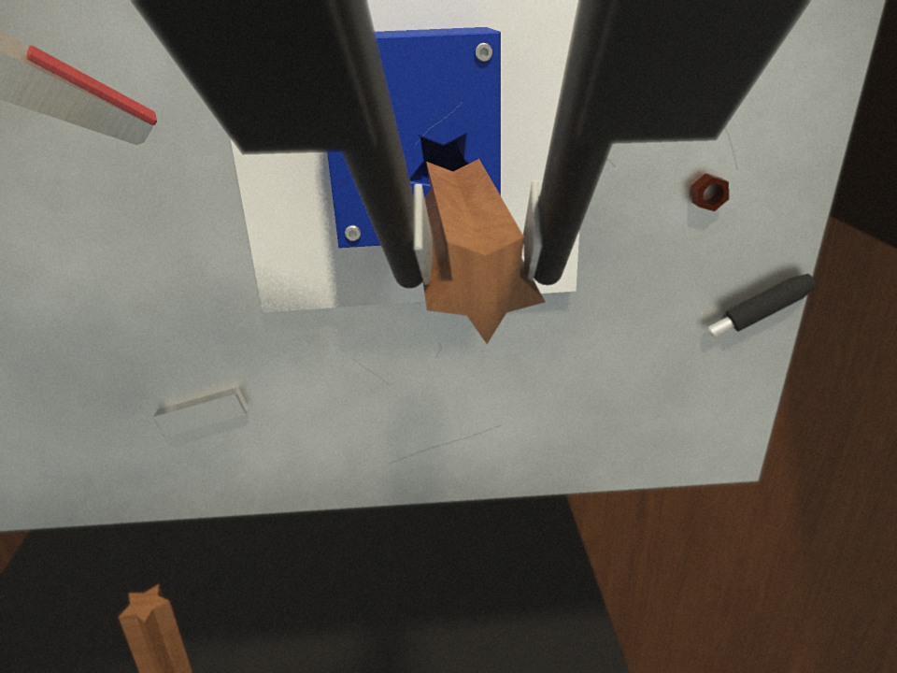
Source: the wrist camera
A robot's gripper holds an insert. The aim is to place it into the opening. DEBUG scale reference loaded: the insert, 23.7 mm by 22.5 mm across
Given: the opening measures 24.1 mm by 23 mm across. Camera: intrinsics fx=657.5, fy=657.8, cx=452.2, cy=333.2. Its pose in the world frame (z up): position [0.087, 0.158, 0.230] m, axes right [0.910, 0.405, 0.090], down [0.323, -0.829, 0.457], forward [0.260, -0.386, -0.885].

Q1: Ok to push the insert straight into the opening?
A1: Yes. It's lined up and straight, so slide it straight in.

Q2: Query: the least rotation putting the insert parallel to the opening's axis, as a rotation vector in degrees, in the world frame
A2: [0, 0, 0]

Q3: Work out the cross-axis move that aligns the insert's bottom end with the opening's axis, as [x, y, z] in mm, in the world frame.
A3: [0.0, 0.1, 0.0]

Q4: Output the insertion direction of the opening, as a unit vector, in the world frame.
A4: [0.00, 0.00, -1.00]
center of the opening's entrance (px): [444, 167]
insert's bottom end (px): [453, 195]
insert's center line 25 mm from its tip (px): [463, 223]
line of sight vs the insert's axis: 16 deg
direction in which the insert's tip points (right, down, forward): [-0.09, -0.46, 0.88]

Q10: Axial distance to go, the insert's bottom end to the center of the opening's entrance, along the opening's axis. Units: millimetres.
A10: Can't tell exactly when looking along the axis: probably 18 to 41 mm. A look from the side would help.
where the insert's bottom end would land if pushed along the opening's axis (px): [444, 167]
